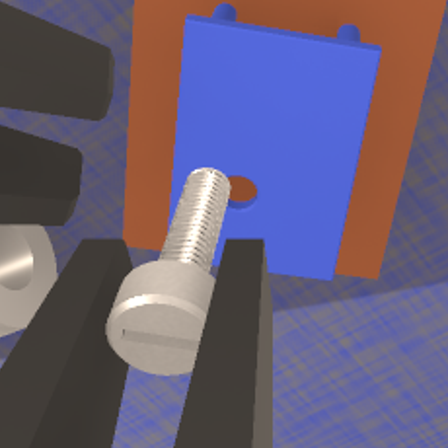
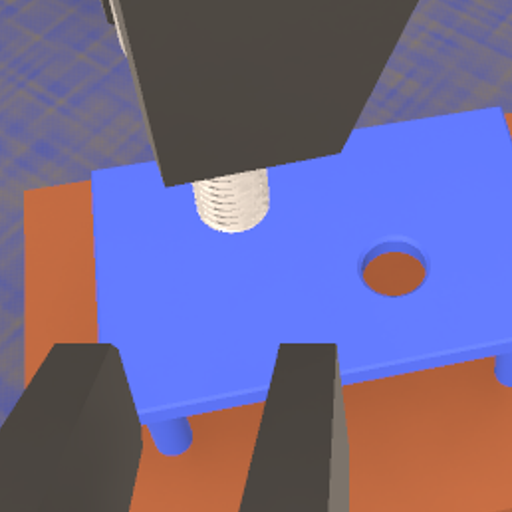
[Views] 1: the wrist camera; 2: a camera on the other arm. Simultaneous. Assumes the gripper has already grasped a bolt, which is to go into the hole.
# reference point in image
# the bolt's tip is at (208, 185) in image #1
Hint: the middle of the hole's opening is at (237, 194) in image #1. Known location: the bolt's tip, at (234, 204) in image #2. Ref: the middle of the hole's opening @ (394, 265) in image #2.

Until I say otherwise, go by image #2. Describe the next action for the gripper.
Swing the bolt's rear end 2° to the left, pivoting on its leading end. Shift the bolt 17.8 mm to the right and 4.7 mm further from the camera. Then slide it straight in.
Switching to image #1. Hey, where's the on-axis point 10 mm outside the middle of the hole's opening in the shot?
(231, 222)
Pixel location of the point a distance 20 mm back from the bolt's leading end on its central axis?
(185, 261)
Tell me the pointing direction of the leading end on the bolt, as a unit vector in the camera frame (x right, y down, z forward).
[0.00, -0.51, 0.86]
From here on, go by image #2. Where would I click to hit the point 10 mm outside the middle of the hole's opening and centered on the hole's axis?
(392, 222)
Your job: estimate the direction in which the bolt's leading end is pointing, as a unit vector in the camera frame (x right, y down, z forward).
[-0.08, 0.60, 0.80]
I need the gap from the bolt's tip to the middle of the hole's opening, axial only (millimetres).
24.4
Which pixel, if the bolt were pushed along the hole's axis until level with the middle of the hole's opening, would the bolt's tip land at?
(259, 316)
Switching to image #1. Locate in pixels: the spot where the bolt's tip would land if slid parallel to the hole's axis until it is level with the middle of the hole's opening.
(227, 118)
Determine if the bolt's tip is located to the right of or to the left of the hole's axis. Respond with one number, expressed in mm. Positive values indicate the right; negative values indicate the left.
-5.7
